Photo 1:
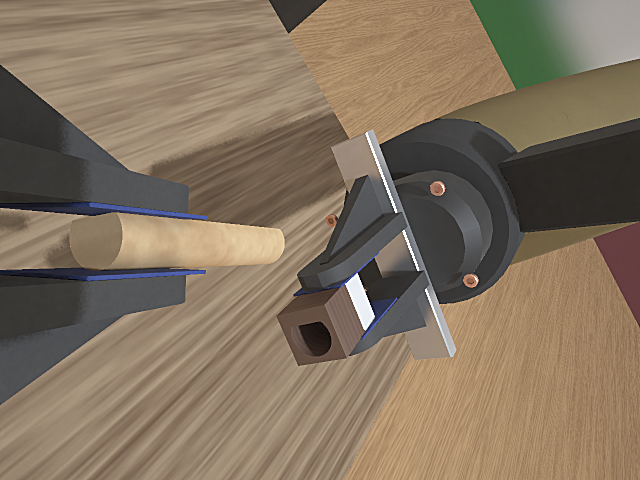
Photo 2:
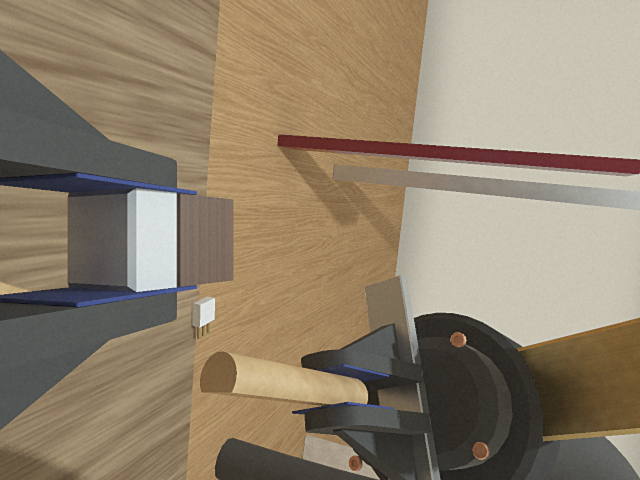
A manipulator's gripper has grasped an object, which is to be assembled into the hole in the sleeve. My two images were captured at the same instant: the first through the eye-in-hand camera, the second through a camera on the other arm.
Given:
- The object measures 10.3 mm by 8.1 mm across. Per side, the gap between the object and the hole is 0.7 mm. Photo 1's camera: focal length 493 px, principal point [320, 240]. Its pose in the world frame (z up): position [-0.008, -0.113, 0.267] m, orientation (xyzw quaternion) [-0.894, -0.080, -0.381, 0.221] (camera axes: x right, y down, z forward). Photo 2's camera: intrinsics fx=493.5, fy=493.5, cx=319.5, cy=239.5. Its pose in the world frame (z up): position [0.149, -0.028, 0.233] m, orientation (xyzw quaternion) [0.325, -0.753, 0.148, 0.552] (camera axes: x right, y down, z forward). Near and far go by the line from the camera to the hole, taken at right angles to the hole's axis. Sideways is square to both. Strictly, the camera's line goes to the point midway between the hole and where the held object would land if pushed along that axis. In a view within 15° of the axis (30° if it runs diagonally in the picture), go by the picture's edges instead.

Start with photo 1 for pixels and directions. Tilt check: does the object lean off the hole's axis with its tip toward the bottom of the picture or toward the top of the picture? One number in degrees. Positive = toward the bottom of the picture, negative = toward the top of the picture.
14
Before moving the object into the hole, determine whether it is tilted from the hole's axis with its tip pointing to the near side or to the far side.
Far side
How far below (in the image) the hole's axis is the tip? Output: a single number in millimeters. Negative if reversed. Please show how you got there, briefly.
Tip at [265, 243], hole at [310, 336]
Gap along the axis ≈ 3.5 mm
Pushed straight in, it lands at [272, 238]
Its miss has a component of 98.5 px toward the top of the picture
Scale that way ≈ 3.92 px/mm
Offset = 98.5 / 3.92 = 25.1 mm
Answer: -25.1
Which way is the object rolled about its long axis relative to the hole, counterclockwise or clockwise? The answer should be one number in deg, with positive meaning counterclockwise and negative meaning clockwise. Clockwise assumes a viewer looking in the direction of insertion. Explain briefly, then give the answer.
Across its tip, its midline runs from [264, 226] to [267, 259]
Matched to the hole, that would run from [261, 227] to [269, 259]
So it's rolled about 9° clockwise
Answer: -9
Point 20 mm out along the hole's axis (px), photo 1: [273, 380]
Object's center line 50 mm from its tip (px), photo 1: [106, 236]
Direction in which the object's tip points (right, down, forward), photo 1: [0.38, 0.03, 0.93]
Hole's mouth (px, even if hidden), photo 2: [201, 240]
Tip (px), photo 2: [217, 377]
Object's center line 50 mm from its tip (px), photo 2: [347, 396]
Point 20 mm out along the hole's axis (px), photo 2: [259, 240]
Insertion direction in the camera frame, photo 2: [-0.46, 0.00, -0.89]
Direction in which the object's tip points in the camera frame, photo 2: [-0.57, -0.32, -0.76]
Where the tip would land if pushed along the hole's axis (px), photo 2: [206, 381]
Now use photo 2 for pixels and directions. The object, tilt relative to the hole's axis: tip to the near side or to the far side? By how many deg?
Far side, 5°
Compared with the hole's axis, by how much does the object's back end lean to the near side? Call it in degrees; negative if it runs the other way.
5
